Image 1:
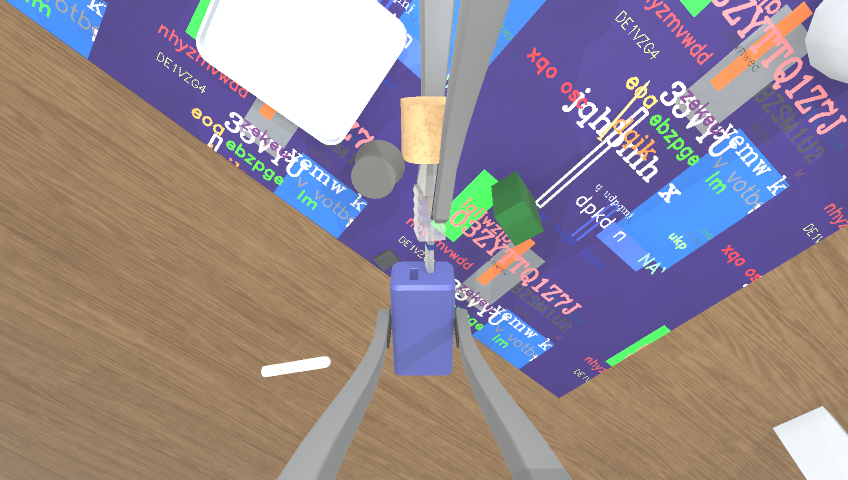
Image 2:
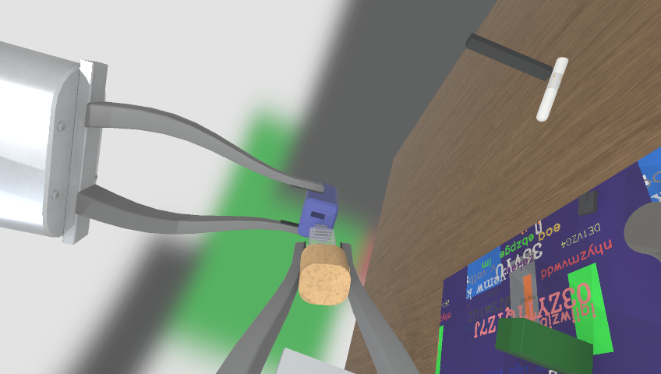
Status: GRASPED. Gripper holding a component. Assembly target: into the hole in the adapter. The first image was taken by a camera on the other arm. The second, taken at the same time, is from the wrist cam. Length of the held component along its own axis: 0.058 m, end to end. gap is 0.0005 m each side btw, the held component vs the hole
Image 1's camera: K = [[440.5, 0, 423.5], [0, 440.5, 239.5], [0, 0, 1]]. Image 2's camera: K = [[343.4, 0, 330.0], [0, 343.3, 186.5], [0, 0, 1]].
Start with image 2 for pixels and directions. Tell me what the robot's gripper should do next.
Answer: Swing the component's tail end 2.6 deg left, pivoting on its tip. Roll it 9.5 deg clockwise, as seen from its tail end. Move the component 1.7 mm left and 5.9 mm to the near side. Then push it straight in.
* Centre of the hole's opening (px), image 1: [413, 274]
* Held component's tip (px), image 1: [429, 268]
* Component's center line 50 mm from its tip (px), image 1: [429, 127]
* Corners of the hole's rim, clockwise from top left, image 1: [410, 268], [418, 268], [418, 279], [409, 279]
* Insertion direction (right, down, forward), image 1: [0.00, 0.89, 0.46]
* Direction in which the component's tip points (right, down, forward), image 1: [0.00, 0.91, 0.42]
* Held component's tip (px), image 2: [320, 226]
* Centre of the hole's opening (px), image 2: [318, 215]
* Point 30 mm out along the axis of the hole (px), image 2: [316, 237]
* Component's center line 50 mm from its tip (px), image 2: [323, 273]
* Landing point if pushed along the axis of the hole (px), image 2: [320, 226]
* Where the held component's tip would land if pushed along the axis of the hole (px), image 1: [429, 269]

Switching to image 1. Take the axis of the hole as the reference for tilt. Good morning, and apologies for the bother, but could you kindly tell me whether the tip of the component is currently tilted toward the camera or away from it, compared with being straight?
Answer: Toward
